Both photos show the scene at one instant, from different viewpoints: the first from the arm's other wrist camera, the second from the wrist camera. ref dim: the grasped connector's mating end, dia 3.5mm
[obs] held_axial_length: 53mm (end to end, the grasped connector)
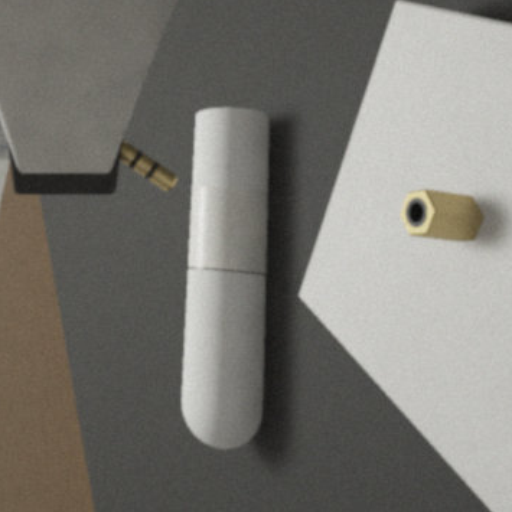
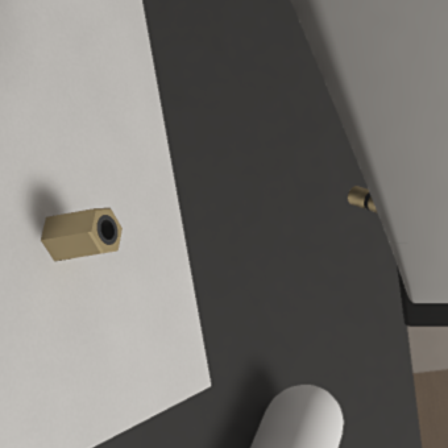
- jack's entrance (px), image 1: (416, 212)
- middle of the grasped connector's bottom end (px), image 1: (173, 184)
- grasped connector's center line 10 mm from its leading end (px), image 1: (127, 153)
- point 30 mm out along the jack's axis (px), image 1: (277, 193)
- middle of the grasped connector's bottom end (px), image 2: (352, 194)
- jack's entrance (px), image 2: (107, 229)
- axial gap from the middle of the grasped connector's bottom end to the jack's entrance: 49.7 mm
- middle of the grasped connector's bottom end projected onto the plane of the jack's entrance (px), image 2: (113, 235)
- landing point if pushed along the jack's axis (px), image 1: (409, 216)
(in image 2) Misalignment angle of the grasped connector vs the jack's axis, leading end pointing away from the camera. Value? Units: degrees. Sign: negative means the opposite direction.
22
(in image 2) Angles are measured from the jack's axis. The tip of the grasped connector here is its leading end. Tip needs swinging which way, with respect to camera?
Toward the camera.
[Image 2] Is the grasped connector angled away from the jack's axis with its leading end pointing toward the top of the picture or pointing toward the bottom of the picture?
up
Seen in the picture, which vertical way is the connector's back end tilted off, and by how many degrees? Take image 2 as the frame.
Down, 21°
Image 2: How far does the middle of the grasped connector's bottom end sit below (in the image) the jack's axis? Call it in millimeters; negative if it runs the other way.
1.3
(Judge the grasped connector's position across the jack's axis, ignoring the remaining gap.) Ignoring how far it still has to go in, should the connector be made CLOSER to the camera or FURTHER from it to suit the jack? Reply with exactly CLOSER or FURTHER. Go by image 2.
CLOSER
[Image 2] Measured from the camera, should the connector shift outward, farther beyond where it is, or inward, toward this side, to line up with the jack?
Inward
